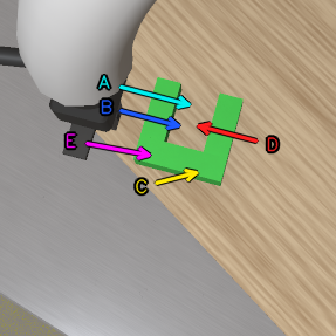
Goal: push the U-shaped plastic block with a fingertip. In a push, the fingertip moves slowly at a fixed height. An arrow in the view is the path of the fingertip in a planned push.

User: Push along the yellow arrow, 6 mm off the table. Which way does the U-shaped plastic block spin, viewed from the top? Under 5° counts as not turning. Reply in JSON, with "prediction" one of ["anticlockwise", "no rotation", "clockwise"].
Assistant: {"prediction": "anticlockwise"}
